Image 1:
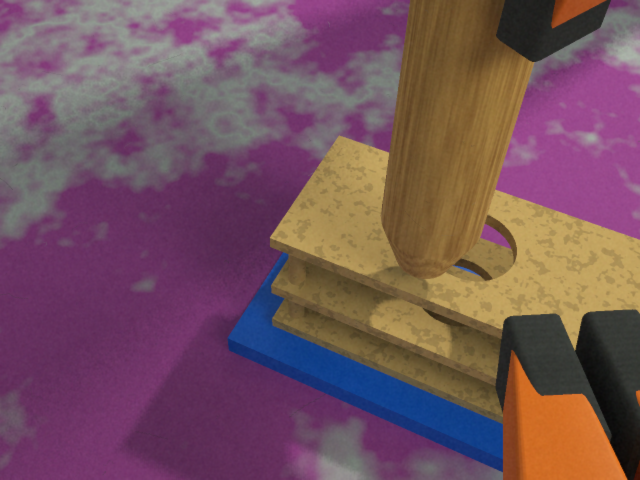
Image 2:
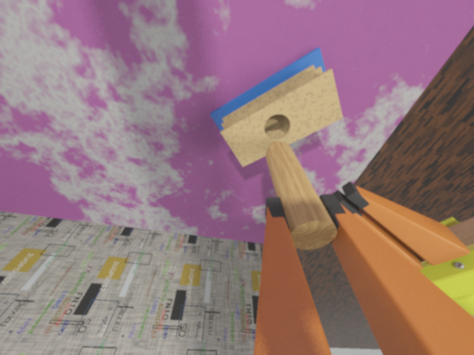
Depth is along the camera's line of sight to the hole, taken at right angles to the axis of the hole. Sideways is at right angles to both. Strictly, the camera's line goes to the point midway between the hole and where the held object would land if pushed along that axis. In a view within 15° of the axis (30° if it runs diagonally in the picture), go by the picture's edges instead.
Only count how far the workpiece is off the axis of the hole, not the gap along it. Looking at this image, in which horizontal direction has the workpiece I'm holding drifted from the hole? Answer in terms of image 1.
To the left.

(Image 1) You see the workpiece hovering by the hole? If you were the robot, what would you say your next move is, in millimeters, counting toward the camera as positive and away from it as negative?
-13.6 mm
